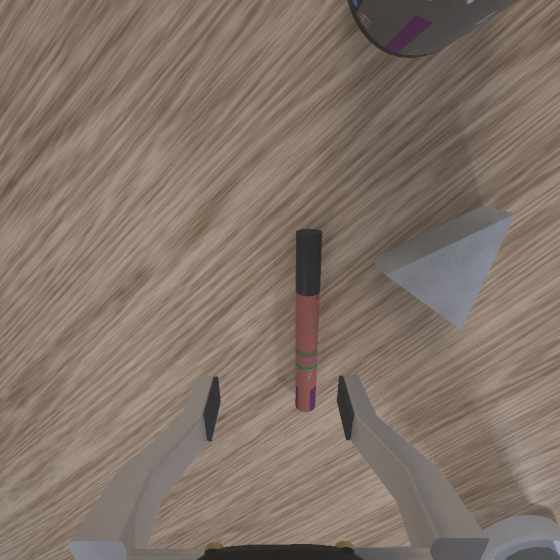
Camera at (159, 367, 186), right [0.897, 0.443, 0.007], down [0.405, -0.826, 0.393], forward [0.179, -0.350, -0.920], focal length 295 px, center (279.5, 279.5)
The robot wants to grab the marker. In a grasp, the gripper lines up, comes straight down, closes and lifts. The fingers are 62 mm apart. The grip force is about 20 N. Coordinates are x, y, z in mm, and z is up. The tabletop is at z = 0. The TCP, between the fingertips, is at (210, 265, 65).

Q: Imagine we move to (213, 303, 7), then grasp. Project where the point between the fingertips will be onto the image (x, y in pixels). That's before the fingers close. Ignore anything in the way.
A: (307, 286)

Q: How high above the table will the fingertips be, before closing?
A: 7 mm

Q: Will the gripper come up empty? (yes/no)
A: no
